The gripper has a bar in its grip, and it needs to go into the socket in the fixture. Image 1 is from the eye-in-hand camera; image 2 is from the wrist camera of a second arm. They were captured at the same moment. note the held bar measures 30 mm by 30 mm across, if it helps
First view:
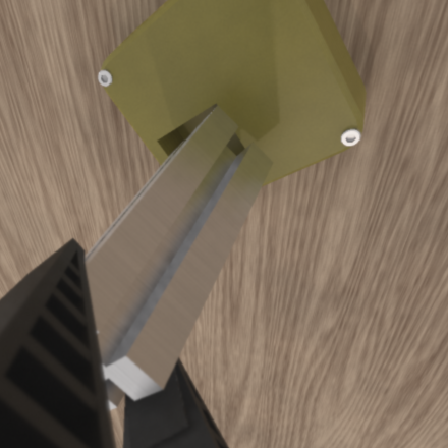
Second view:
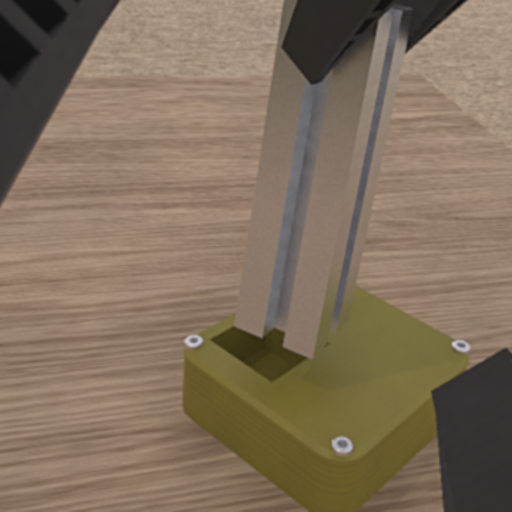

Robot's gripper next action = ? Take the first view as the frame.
Tilt the bar's rear end 5.2° right and 3.5° farther from the camera, pivoting on its tip. Twist it 14.3° clockwise, as seen from its rear end. Shift the bar 6.1 mm left and 7.9 mm farther from the camera. Then slide it straight in.
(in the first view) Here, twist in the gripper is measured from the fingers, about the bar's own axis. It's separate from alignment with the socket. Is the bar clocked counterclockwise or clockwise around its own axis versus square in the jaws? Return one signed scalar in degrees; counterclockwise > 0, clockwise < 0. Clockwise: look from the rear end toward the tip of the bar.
14.2
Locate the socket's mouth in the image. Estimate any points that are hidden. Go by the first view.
(204, 152)
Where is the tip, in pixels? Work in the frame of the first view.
(217, 159)
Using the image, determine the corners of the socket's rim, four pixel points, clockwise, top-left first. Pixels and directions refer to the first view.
(156, 140), (216, 103), (255, 165), (195, 193)
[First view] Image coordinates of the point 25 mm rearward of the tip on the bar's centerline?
(197, 189)
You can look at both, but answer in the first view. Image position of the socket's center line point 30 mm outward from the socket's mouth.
(185, 191)
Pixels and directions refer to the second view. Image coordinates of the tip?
(292, 323)
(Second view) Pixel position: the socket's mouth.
(270, 341)
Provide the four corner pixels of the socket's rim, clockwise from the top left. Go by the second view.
(209, 339), (268, 305), (329, 343), (271, 382)
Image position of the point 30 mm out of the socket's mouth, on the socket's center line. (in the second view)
(276, 271)
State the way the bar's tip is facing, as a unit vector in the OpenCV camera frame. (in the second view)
[-0.16, 0.92, 0.35]
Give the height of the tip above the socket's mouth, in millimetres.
13.9
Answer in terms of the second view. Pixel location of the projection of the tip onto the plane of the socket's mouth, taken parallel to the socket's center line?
(289, 355)
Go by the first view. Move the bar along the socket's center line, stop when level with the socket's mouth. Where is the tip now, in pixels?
(225, 142)
